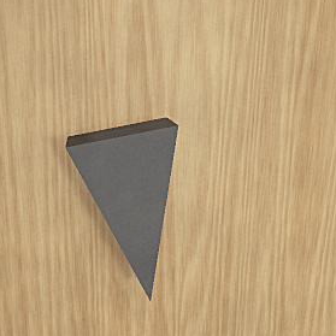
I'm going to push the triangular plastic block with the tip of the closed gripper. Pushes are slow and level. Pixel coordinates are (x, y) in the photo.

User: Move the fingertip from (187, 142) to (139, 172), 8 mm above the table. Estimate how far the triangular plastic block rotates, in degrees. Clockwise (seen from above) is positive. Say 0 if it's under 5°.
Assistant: -17
